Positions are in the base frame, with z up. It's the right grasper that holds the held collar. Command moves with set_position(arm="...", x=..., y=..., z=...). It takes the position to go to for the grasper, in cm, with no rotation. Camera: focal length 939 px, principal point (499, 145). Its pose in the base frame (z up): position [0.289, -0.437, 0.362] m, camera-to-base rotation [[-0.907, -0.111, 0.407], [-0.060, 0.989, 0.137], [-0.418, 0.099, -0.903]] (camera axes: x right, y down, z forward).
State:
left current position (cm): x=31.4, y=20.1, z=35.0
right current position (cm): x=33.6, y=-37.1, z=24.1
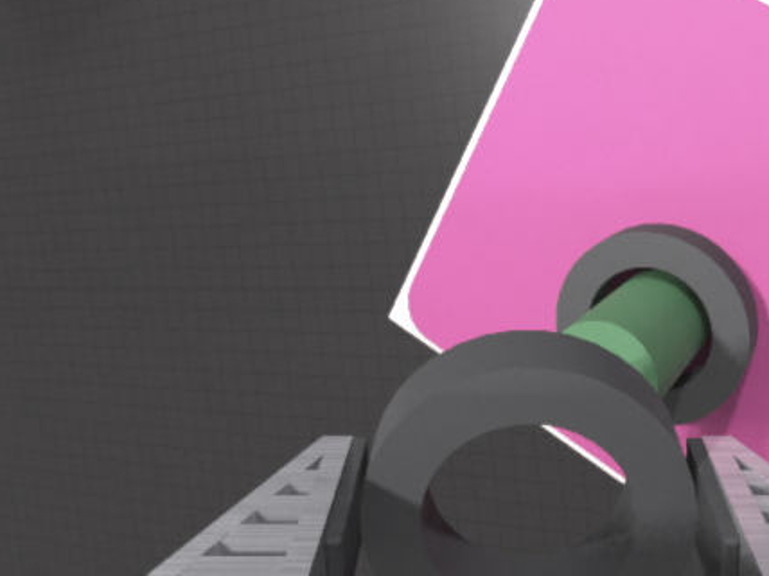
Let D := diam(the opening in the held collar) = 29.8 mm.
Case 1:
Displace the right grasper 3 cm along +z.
set_position(arm="right", x=33.6, y=-37.1, z=27.1)
